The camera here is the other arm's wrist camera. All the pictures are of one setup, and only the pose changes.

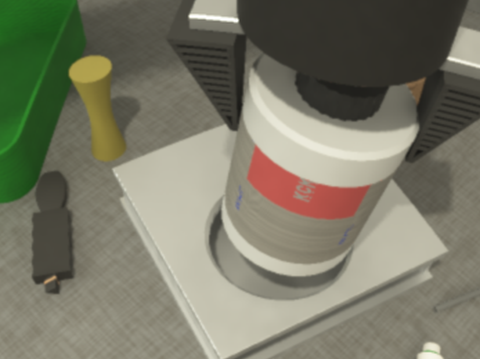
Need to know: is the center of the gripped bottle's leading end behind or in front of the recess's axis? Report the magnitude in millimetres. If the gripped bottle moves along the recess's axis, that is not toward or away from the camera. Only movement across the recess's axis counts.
Behind, 3 mm
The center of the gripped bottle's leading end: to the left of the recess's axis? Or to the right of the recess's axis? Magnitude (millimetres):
Right, 3 mm

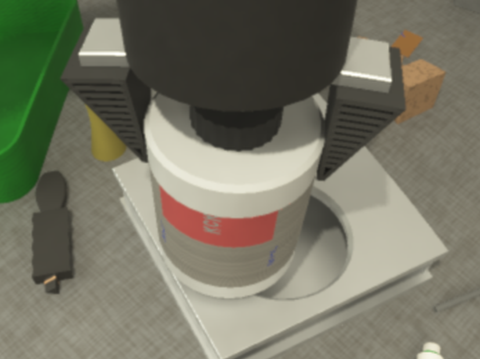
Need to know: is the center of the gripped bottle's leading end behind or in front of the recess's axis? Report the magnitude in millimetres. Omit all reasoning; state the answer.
In front, 7 mm
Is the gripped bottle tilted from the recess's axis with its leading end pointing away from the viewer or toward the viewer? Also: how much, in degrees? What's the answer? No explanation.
Away, 2.7°
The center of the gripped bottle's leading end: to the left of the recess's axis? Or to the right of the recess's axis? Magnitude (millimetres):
Left, 25 mm

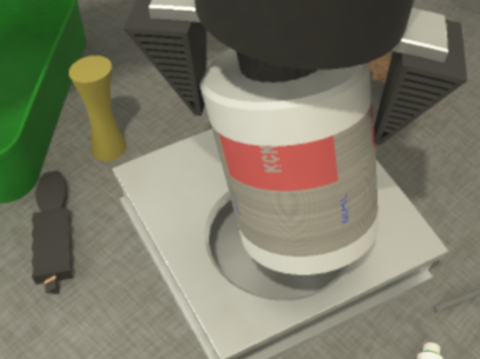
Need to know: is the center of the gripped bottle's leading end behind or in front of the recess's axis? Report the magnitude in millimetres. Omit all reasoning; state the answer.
In front, 1 mm
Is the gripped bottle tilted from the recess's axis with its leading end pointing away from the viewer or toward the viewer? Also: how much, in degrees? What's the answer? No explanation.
Toward, 11.7°
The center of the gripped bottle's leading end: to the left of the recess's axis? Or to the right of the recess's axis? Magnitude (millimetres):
Right, 14 mm

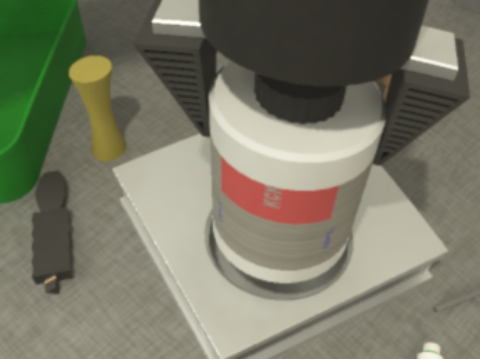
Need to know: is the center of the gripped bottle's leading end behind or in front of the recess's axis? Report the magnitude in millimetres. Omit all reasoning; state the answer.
0 mm
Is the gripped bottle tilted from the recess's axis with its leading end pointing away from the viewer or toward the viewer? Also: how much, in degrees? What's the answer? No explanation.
0.0°
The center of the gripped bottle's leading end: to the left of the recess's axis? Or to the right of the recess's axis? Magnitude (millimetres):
0 mm

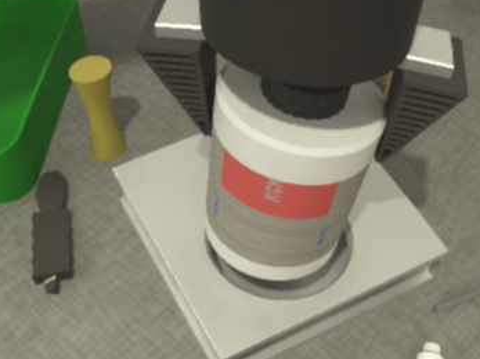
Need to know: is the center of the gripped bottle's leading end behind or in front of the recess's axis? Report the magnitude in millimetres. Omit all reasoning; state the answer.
Behind, 2 mm
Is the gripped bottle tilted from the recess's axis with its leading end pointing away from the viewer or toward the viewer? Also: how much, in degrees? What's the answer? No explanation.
Toward, 2.3°
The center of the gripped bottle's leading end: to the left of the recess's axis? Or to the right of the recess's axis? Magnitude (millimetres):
Left, 4 mm

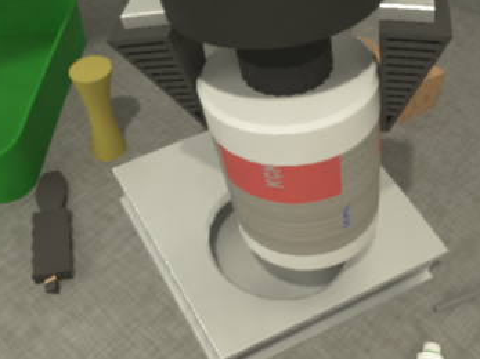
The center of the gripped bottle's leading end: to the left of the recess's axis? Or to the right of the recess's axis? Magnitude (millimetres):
Right, 12 mm

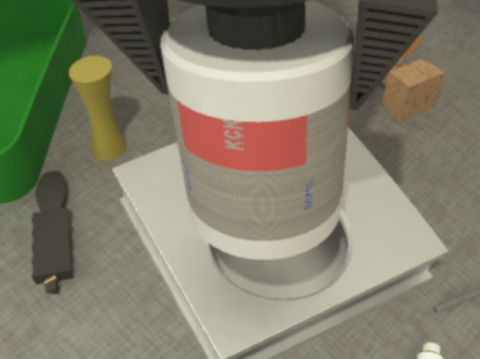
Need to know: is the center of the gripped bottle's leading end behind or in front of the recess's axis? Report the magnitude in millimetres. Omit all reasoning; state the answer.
In front, 9 mm
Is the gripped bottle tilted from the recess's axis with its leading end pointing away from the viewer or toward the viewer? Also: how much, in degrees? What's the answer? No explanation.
Toward, 8.6°
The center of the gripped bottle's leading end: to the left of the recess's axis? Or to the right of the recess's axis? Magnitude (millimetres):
Left, 8 mm
